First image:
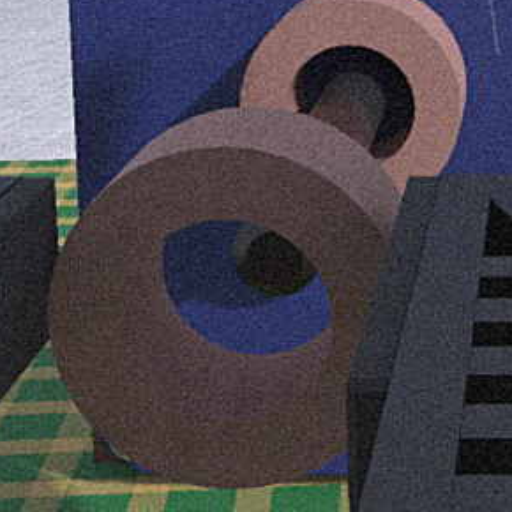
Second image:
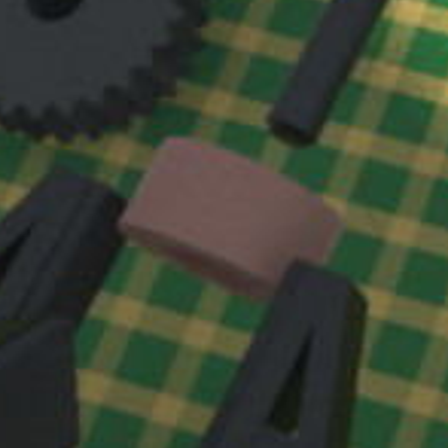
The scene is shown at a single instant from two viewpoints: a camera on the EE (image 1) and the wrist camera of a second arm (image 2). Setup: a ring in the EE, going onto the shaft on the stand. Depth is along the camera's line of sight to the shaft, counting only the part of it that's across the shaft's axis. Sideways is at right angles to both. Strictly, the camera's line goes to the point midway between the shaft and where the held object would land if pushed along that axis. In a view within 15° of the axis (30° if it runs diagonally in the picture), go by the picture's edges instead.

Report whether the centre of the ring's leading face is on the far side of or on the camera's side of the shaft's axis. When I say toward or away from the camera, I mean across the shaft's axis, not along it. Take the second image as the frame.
Camera's side
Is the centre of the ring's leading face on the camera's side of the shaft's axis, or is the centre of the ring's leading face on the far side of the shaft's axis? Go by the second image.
Camera's side
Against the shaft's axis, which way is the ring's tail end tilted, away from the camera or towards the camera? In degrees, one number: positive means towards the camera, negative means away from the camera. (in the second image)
0.0
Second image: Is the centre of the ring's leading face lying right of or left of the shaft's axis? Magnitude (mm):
1 mm left
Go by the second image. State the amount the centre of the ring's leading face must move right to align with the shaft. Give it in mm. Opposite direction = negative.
+1
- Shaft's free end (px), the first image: (274, 259)
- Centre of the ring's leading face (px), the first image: (257, 264)
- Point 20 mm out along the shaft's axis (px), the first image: (226, 353)
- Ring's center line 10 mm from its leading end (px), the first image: (232, 310)
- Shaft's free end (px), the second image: (286, 139)
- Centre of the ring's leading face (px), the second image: (255, 183)
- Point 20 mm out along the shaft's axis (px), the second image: (213, 280)
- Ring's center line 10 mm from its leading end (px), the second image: (218, 255)
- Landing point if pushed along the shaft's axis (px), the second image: (282, 133)
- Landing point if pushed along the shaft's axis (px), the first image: (273, 234)
